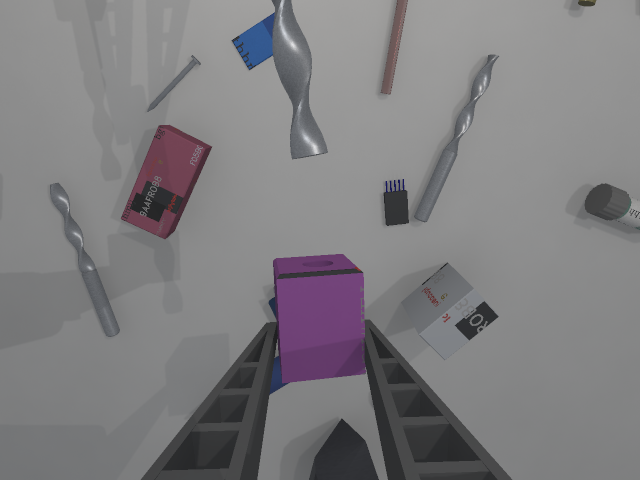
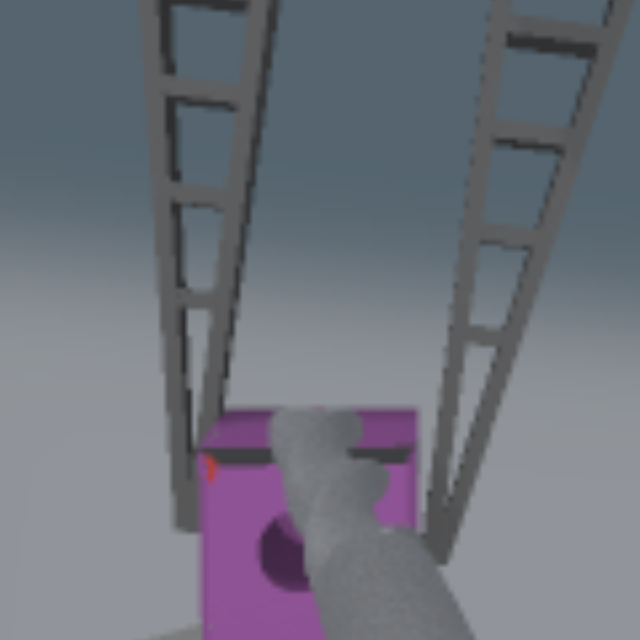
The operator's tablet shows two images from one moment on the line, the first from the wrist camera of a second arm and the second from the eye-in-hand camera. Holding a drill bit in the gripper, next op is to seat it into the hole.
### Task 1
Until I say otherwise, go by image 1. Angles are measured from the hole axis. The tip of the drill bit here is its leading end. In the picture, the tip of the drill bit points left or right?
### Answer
right

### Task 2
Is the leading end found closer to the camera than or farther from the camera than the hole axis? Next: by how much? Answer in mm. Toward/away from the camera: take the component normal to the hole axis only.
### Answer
18 mm closer

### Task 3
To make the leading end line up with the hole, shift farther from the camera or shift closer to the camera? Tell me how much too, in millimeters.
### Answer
18 mm farther
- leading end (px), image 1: x=309, y=155
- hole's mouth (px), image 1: x=317, y=263
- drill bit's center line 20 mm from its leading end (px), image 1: x=294, y=67
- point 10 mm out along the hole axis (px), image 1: x=316, y=229
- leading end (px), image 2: x=314, y=430
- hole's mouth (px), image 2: x=300, y=551
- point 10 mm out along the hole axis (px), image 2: x=294, y=572
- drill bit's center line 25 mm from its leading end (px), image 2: x=338, y=491
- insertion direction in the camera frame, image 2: [-0.02, -0.08, 1.00]
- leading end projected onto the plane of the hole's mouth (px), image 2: x=329, y=386
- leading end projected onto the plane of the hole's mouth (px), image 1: x=315, y=279

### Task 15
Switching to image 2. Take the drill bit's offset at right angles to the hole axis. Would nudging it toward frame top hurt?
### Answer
Yes

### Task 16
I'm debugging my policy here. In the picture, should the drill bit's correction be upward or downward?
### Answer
Downward
